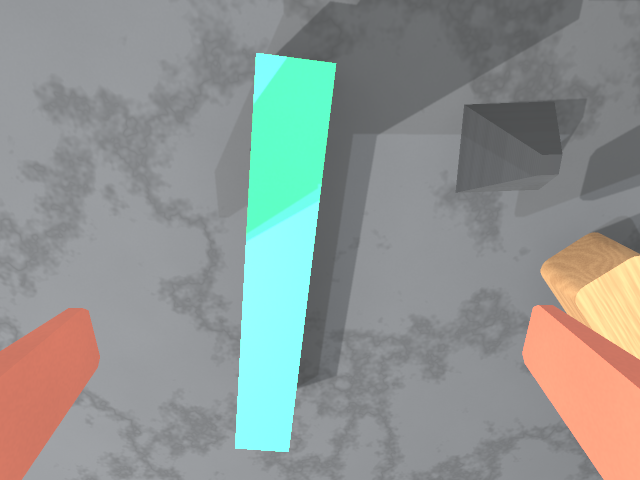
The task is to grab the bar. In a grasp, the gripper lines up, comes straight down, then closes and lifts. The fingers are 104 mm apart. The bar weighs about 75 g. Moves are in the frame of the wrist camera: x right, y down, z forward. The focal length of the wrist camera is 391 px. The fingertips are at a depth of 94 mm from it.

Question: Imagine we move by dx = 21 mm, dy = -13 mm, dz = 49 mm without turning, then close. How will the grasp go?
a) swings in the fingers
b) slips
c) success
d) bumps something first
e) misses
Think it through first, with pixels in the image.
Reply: Open fingertips: [229, 265] and [513, 264]
Their height above the table: 9 mm
Way in: clear.
The fingers overlap it by 23 mm from their tips.
Width at the pads: 19 mm
Once gripped, the pads press on it head-on.
Weight: about 75 g
Center of mass: [279, 270], 1 mm horizontally from the middle of where it's gripped
The pads can hold that.
Answer: c

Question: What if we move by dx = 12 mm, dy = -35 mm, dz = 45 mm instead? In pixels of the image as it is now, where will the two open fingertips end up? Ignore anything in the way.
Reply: [202, 203] and [494, 203]

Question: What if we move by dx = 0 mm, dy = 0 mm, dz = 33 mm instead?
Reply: [153, 308] and [473, 306]
